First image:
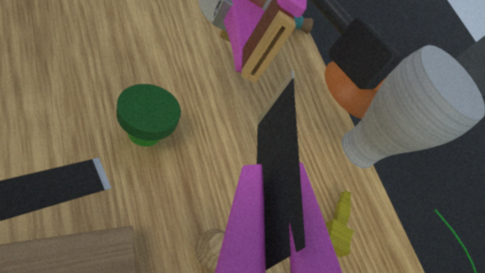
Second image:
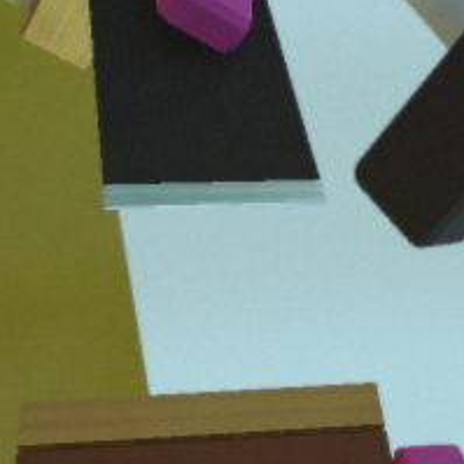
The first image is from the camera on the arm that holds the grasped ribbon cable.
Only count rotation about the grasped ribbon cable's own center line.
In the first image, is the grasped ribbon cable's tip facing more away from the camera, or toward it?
away

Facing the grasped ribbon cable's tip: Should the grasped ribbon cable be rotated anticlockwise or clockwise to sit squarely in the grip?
clockwise

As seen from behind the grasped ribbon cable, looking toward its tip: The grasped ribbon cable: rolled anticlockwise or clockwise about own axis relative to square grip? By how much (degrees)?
clockwise, 30 degrees
